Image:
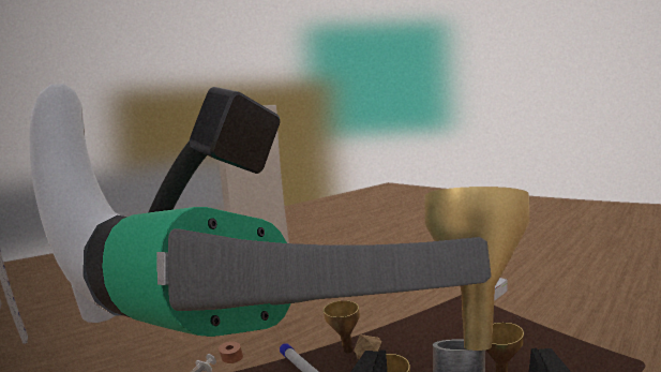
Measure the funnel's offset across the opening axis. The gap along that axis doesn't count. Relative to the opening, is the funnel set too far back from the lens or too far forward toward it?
Too far forward toward the lens, 5.1 mm.
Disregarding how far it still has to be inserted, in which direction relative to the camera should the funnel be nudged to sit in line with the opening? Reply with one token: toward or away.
away
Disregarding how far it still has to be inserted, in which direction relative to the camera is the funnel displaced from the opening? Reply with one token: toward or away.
toward
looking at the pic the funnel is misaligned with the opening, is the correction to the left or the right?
to the left
